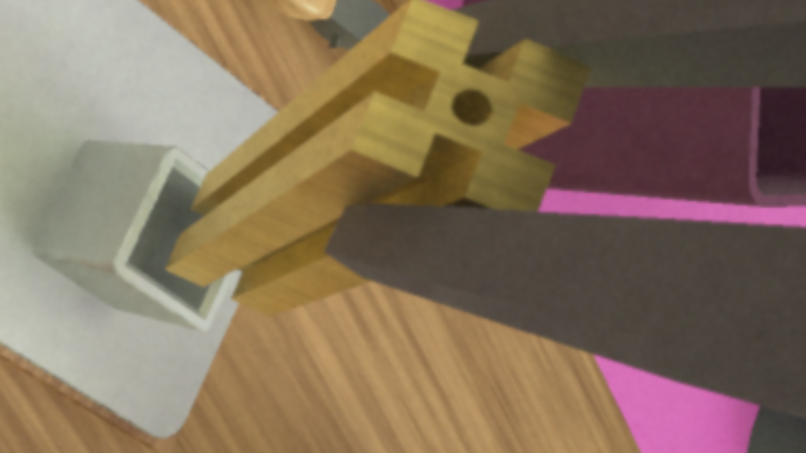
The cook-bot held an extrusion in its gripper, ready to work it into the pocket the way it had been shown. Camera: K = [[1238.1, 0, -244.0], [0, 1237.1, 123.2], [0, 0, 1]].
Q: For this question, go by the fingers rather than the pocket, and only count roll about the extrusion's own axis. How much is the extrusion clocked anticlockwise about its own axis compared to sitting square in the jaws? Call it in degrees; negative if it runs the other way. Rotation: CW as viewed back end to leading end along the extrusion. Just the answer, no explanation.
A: 3
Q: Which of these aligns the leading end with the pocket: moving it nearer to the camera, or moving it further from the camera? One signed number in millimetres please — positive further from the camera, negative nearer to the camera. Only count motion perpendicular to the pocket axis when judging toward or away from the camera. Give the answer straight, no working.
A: 1.0
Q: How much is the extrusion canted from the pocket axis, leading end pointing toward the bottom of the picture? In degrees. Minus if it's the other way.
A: 12
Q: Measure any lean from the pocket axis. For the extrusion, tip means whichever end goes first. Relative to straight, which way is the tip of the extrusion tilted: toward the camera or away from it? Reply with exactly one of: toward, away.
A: away
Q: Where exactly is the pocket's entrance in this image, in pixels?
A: (190, 239)
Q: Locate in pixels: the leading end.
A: (237, 244)
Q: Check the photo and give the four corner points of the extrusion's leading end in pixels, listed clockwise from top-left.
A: (205, 174), (309, 219), (269, 316), (165, 269)
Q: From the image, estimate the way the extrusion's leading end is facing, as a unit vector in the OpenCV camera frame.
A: [0.10, 0.25, 0.96]
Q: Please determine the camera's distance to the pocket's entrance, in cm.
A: 25.8 cm
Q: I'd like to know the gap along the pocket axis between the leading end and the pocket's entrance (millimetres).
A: 13.0
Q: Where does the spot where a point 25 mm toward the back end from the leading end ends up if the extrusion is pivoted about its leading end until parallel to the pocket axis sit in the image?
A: (349, 263)
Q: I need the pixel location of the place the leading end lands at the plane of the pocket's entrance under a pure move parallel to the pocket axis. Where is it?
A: (186, 236)
